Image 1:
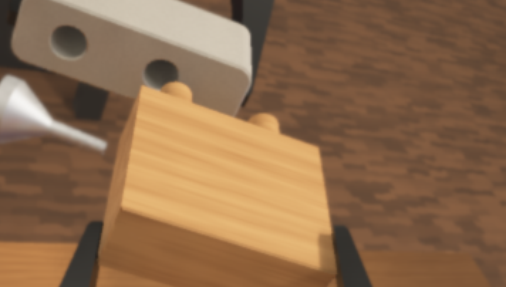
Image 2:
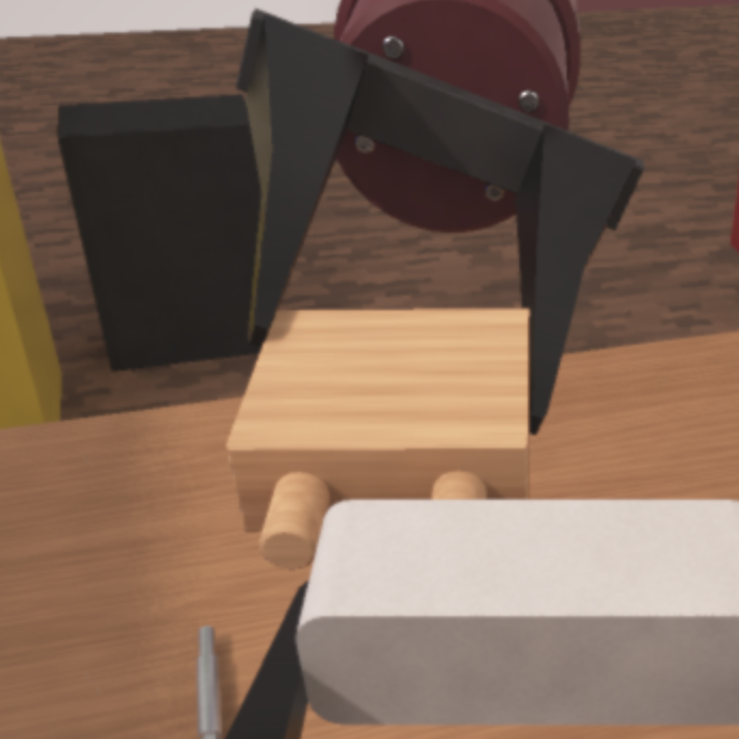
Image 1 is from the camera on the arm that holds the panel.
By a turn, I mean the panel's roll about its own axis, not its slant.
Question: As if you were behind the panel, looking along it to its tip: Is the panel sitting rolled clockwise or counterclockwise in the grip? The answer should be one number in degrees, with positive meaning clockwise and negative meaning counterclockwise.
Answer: 22

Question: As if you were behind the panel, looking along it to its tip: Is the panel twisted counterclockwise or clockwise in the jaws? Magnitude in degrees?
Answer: 22° clockwise

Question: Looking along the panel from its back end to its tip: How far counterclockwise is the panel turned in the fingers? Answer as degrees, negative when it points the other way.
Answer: -22

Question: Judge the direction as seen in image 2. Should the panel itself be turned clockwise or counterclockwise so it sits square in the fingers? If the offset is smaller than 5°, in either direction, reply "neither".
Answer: clockwise
